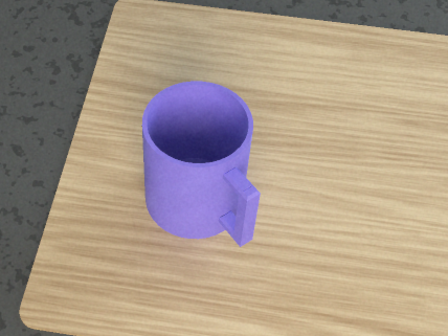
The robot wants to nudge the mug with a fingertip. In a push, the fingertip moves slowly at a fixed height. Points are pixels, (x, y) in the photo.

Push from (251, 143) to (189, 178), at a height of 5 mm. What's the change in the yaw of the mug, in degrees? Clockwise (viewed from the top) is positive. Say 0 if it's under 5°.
-28
